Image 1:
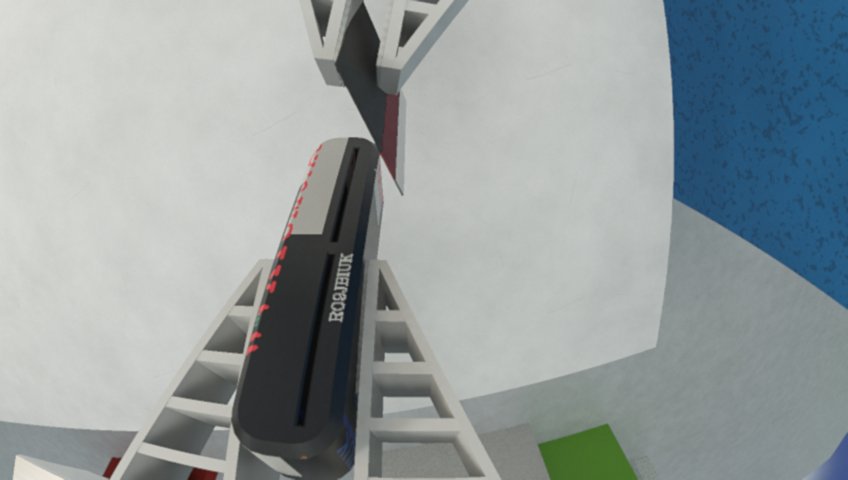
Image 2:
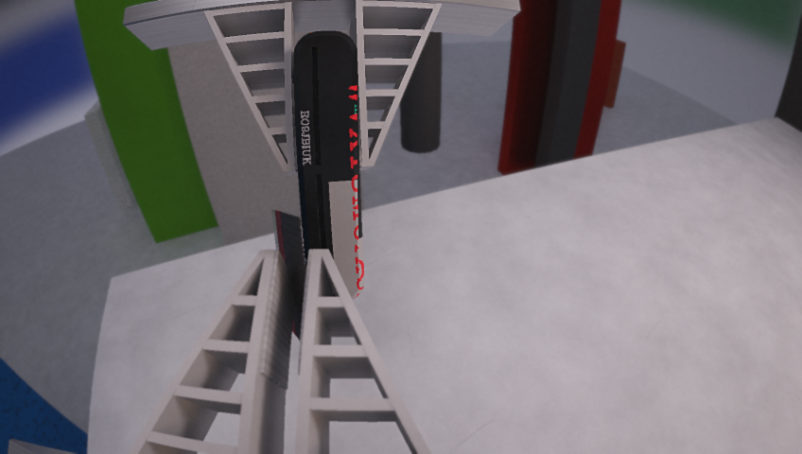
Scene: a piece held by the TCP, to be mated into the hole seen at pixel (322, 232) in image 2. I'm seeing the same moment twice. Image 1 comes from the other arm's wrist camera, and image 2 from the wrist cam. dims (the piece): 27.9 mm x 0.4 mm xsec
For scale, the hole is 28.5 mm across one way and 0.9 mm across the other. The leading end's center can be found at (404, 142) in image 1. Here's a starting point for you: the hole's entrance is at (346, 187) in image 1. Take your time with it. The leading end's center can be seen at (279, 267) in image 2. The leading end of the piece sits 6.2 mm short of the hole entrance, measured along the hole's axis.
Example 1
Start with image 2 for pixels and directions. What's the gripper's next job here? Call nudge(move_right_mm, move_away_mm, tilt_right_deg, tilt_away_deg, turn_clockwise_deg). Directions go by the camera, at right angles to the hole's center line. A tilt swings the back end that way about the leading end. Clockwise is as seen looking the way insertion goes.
nudge(9.6, -8.0, -15, 12, 0)

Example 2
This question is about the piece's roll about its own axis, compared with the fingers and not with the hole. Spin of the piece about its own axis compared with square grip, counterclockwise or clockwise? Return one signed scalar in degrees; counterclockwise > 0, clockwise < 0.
4

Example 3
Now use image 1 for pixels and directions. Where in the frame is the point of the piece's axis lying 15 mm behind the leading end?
(375, 78)

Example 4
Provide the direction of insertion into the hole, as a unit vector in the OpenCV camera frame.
[0.00, 0.70, 0.71]

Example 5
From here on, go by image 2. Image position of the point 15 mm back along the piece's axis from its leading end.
(293, 282)

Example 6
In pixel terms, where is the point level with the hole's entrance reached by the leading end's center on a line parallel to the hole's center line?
(281, 258)

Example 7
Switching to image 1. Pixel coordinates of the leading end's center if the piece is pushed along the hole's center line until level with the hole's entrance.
(405, 168)
